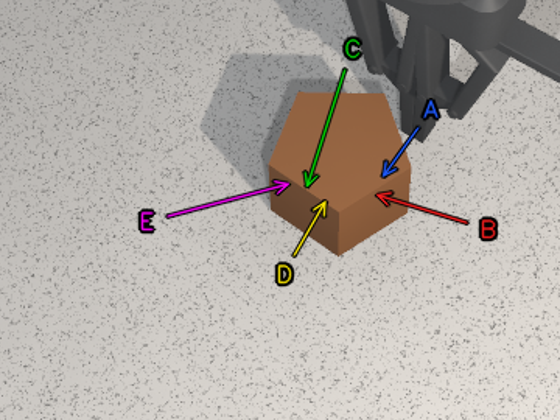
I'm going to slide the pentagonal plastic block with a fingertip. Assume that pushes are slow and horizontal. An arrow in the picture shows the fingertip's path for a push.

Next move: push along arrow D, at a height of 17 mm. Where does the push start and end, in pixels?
From (294, 255) to (324, 202)

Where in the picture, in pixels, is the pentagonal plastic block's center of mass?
(339, 169)

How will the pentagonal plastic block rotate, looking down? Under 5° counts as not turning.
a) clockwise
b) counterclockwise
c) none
c
